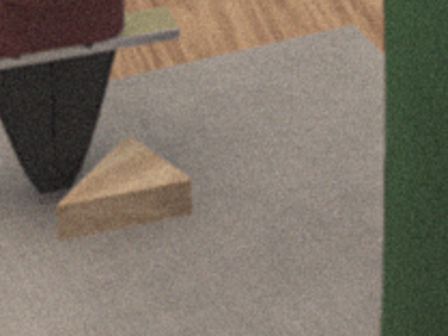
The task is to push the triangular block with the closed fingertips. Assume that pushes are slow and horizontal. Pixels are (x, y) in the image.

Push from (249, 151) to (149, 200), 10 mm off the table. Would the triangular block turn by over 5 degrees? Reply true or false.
true
